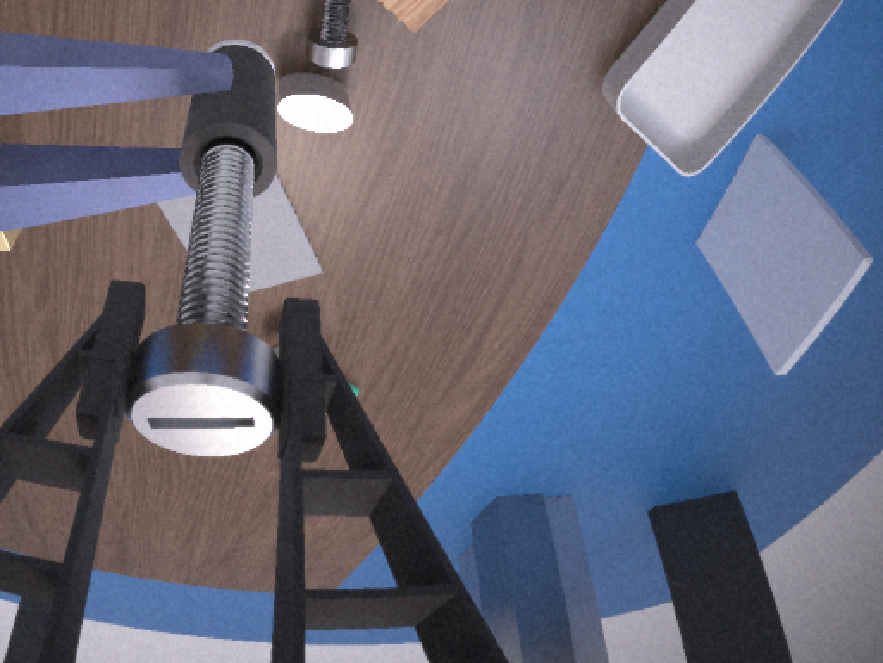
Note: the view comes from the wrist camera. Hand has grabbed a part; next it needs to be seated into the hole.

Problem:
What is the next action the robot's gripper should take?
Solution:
It's lined up and straight, so push it straight in.
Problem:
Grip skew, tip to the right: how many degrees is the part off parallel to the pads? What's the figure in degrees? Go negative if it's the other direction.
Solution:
0
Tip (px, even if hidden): (227, 164)
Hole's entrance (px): (227, 164)
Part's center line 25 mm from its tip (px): (222, 219)
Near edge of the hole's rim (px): (230, 139)
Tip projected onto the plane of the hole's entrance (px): (227, 164)
